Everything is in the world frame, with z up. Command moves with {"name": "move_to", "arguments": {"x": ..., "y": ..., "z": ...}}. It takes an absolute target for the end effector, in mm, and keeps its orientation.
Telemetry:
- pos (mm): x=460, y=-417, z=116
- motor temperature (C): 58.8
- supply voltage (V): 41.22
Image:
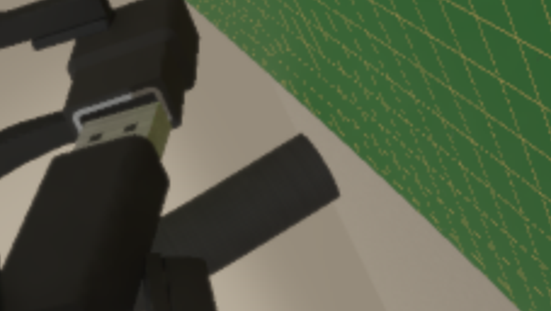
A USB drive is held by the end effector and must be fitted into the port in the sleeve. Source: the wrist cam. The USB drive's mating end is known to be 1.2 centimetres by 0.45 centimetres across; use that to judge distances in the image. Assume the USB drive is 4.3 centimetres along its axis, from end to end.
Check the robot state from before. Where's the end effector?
x=460, y=-417, z=116

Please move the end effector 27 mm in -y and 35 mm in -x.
{"name": "move_to", "arguments": {"x": 425, "y": -444, "z": 116}}

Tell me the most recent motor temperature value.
58.8 C
